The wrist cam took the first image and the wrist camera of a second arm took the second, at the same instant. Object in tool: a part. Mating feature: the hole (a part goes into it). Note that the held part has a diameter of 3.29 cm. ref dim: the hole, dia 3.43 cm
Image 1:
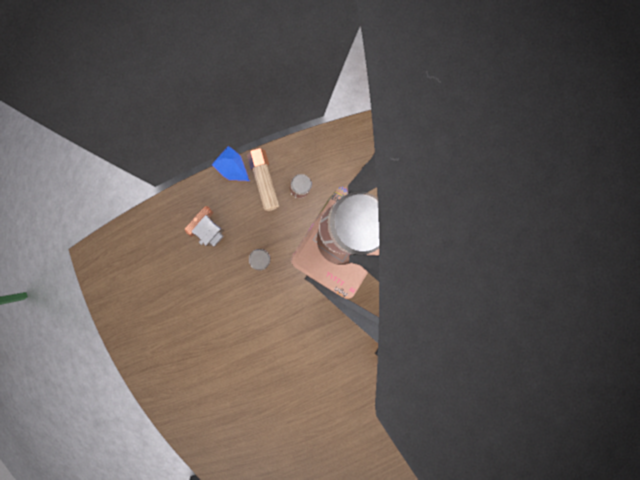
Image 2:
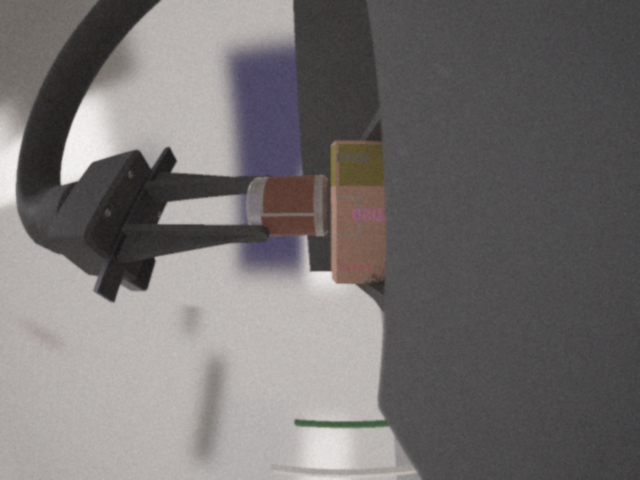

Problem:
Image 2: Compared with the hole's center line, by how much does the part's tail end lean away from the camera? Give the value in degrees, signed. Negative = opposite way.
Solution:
0
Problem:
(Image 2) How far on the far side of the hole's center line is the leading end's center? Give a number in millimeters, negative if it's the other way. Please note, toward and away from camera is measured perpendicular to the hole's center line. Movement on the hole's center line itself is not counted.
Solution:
4.3
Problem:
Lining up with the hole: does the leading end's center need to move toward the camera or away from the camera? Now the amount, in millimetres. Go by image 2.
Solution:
4.3 mm toward
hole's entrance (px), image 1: [342, 239]
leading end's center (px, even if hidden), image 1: [343, 228]
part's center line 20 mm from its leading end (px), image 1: [351, 226]
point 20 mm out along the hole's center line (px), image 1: [349, 238]
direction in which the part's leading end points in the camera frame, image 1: [-0.15, 0.04, 0.99]
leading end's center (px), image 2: [328, 205]
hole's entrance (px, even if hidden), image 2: [333, 215]
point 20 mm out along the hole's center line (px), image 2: [295, 215]
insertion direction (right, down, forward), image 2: [1.00, 0.00, -0.08]
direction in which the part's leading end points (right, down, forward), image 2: [1.00, 0.00, -0.08]
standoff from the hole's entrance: 2.8 mm
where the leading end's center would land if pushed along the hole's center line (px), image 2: [333, 205]
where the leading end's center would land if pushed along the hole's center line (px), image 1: [342, 229]
